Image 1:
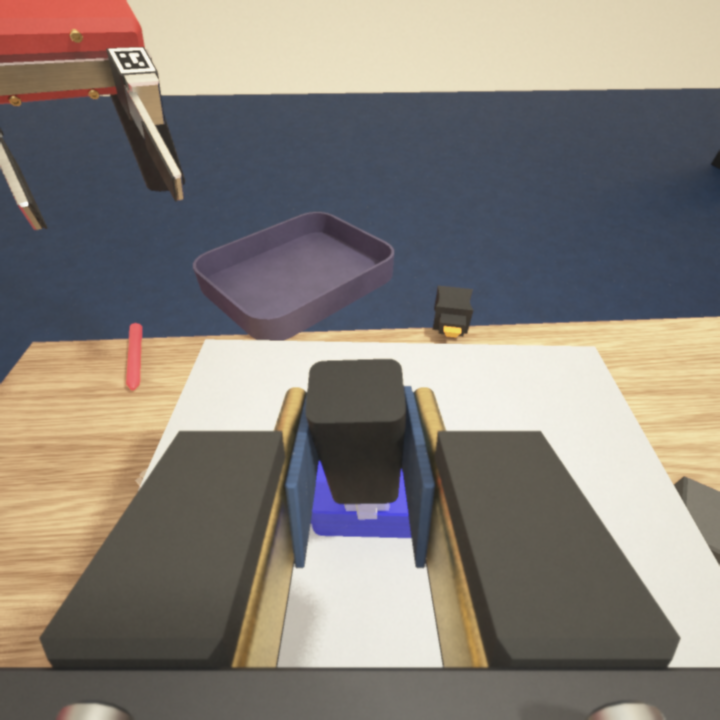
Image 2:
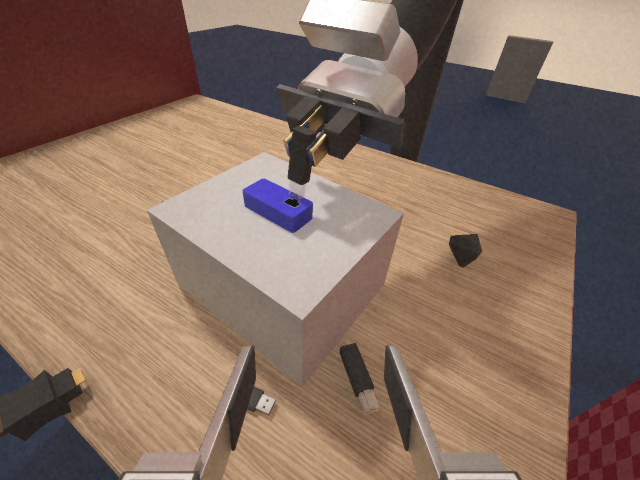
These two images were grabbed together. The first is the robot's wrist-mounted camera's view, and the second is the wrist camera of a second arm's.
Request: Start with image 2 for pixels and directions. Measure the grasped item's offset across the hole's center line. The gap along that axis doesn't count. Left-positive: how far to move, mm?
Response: 3.7 mm

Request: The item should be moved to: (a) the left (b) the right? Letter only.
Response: a

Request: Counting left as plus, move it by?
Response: 3.7 mm

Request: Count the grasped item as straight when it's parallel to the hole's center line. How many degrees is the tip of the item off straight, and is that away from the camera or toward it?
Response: 4°, toward the camera

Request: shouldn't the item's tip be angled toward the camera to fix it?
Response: no

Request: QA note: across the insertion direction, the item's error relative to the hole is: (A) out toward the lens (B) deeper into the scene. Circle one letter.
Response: B

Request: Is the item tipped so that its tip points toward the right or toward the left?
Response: Its tip points toward the left.

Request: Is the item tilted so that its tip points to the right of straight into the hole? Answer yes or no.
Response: no

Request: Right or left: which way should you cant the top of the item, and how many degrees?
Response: Left, 7 degrees
